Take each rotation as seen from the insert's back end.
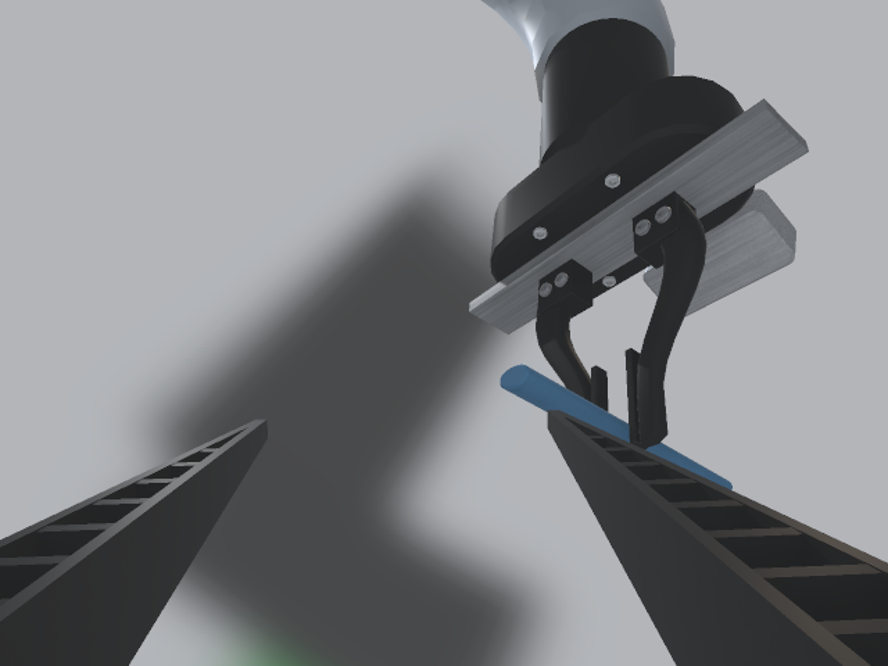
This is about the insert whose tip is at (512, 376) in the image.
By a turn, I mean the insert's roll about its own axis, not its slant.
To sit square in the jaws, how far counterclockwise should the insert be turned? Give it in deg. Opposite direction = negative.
-13
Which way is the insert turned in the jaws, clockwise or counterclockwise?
Counterclockwise
